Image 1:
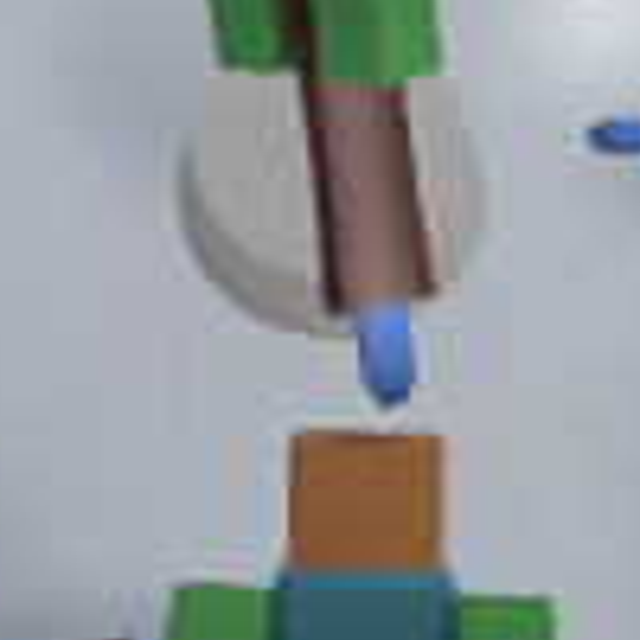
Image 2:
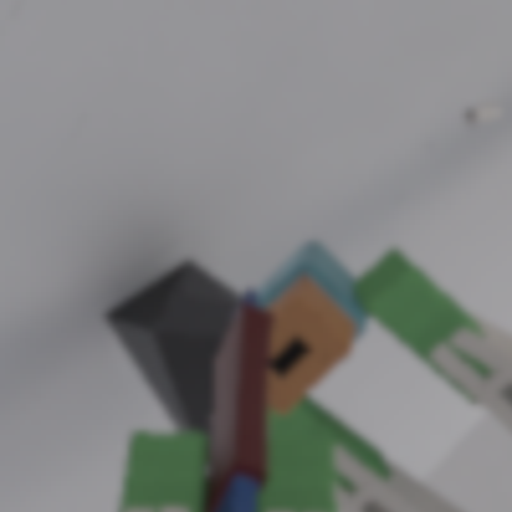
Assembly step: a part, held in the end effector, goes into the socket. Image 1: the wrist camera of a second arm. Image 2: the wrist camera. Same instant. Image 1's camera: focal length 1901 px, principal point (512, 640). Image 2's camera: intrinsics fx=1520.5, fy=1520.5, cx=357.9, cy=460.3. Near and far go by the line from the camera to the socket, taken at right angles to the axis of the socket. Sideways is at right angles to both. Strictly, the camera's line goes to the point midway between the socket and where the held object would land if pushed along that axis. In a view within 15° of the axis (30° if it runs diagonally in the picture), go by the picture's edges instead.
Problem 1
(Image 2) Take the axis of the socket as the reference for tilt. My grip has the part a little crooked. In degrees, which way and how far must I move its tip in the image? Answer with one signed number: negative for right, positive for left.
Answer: -10°

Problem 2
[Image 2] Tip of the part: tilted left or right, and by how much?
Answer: Left by 10°

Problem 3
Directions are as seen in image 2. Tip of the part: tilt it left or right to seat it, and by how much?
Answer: Right by 10°

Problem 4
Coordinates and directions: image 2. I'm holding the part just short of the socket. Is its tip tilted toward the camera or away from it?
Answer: Toward the camera.

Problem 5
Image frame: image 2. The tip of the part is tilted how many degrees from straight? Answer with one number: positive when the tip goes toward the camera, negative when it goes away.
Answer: +14°

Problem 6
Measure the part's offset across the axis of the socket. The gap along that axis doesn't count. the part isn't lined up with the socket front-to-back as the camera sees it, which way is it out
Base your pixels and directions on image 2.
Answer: forward, toward the camera

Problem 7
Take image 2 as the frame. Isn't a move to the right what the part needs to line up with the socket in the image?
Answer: Yes
